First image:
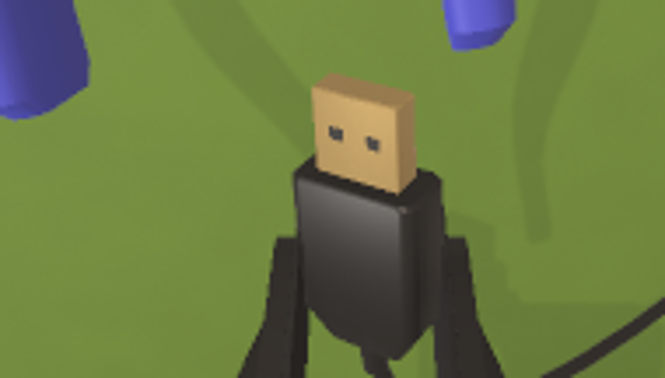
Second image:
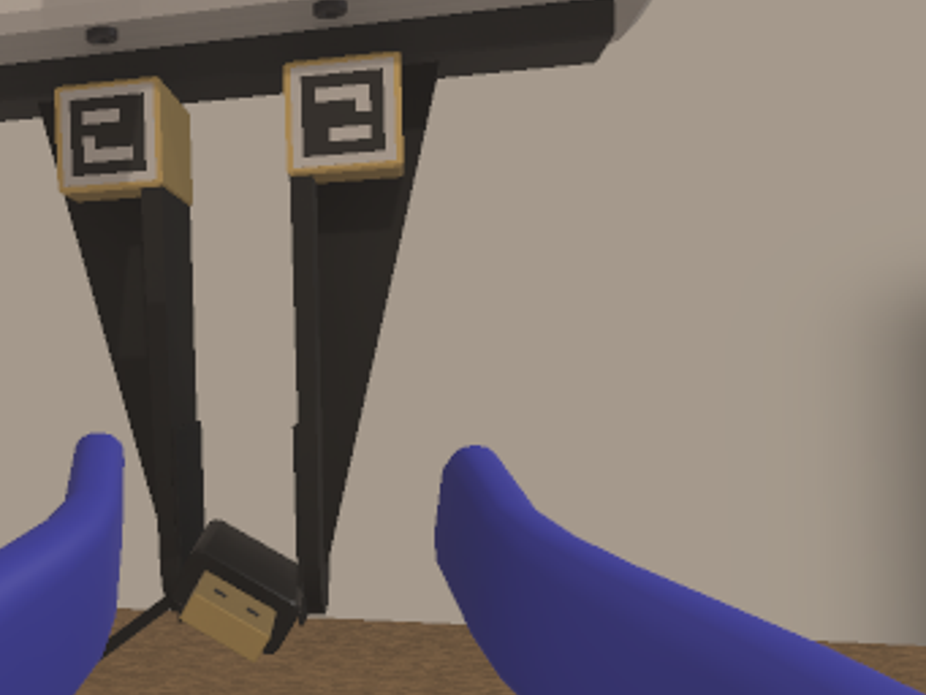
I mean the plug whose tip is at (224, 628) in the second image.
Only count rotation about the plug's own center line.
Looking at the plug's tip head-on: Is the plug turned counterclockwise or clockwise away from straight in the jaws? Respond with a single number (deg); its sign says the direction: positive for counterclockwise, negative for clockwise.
-31
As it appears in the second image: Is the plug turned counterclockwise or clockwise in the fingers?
clockwise
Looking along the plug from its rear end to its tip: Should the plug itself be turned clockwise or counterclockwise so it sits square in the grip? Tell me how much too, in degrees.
31 deg clockwise
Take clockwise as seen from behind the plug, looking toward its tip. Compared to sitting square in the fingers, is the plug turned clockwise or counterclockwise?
counterclockwise
